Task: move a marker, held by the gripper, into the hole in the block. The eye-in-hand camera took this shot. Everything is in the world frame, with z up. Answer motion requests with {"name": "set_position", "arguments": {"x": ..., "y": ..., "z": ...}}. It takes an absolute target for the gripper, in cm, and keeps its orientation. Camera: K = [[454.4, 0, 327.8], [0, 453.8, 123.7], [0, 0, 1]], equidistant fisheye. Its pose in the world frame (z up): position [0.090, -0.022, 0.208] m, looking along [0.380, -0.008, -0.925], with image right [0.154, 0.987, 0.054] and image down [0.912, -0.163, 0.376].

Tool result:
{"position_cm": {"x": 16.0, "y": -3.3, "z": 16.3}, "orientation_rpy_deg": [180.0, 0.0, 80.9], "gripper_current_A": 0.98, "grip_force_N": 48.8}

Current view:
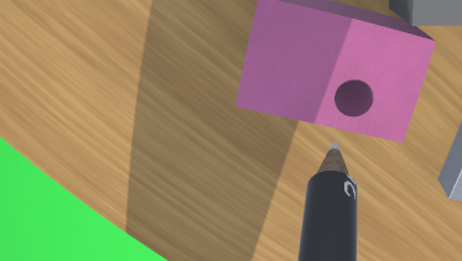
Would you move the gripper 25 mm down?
{"name": "set_position", "arguments": {"x": 16.0, "y": -3.3, "z": 13.8}}
